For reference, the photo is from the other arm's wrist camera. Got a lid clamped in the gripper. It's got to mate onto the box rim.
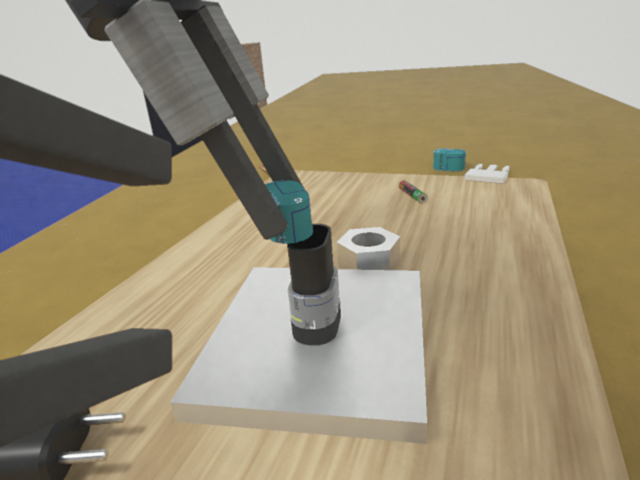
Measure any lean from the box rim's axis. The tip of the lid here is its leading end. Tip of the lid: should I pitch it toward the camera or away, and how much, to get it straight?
Toward, 2°
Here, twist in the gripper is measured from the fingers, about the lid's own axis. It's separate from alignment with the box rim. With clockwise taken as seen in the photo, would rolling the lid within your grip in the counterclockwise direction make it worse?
Yes
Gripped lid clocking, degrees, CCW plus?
+28°
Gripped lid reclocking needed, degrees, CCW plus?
-28°
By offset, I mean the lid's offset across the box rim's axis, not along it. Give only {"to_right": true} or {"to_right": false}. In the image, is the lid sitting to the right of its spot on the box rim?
{"to_right": false}
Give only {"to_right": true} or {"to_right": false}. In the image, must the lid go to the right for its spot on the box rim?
{"to_right": true}
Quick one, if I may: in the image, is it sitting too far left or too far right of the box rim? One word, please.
left
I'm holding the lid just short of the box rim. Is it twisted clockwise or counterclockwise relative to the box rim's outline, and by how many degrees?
Counterclockwise, 28 degrees.
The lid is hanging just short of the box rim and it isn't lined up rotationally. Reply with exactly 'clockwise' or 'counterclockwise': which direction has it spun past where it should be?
counterclockwise
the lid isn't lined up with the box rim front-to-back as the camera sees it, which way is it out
back, away from the camera
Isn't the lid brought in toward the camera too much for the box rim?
No
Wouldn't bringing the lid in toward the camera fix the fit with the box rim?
Yes
